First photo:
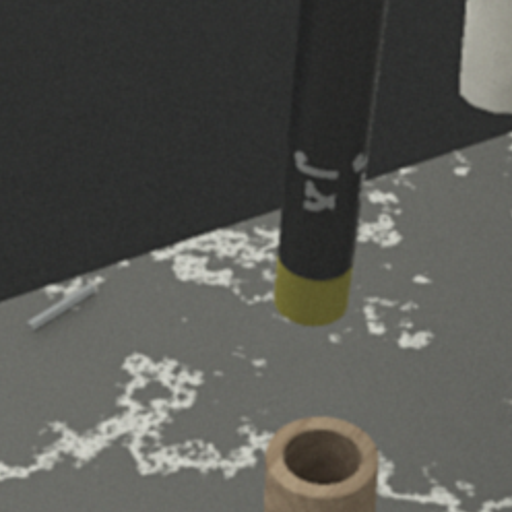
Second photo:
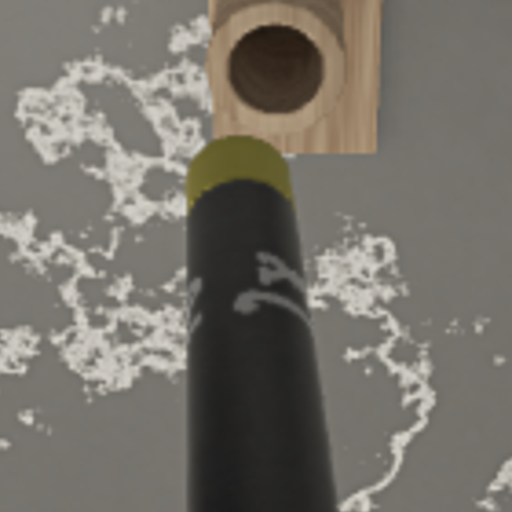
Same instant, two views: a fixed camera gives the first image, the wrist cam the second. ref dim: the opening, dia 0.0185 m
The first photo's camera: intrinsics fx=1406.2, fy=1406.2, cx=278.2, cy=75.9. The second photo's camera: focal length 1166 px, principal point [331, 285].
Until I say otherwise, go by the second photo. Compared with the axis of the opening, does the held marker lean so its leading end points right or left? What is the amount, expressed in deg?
Left, 5.5°
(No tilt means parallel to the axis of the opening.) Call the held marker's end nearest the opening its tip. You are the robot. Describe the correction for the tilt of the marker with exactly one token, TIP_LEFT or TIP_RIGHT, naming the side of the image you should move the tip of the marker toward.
TIP_RIGHT
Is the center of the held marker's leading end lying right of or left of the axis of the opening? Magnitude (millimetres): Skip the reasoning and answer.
Left, 4.9 mm
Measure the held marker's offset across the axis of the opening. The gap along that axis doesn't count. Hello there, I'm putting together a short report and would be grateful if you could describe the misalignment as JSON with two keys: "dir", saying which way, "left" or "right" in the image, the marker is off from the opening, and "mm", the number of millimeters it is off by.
{"dir": "left", "mm": 4.9}
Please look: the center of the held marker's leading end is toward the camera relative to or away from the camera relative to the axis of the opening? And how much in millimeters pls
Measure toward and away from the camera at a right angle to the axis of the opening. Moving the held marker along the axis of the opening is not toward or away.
Away, 0.6 mm
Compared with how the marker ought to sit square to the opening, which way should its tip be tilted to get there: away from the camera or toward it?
Away from the camera
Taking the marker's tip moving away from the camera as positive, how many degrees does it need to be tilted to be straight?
2.1°
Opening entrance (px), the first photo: [322, 454]
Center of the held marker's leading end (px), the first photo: [310, 303]
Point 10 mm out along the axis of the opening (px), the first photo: [323, 422]
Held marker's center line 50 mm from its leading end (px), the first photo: [330, 122]
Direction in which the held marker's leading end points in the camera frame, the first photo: [-0.07, 0.83, 0.55]
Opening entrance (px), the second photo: [275, 71]
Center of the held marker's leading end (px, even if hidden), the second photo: [238, 177]
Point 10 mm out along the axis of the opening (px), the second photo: [274, 93]
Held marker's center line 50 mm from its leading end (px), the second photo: [253, 381]
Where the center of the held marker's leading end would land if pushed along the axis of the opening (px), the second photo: [250, 71]
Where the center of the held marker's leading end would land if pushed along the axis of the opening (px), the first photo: [304, 446]
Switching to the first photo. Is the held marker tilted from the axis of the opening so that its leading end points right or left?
Left
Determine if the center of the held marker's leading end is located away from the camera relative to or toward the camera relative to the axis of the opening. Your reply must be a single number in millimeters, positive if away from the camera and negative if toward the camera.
2.5
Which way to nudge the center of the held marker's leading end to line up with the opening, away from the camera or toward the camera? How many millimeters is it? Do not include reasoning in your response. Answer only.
Toward, 2.5 mm
